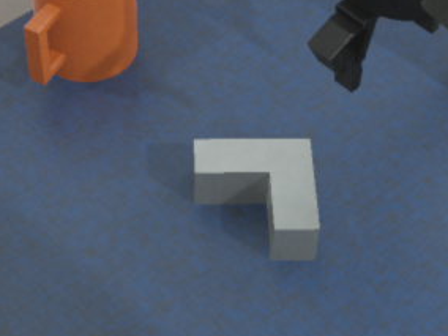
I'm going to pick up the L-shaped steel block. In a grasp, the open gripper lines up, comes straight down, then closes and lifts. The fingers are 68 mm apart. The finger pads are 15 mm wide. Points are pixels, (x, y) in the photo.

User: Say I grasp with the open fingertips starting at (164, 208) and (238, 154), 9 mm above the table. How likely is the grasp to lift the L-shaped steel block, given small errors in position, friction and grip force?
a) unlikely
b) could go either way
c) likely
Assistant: a
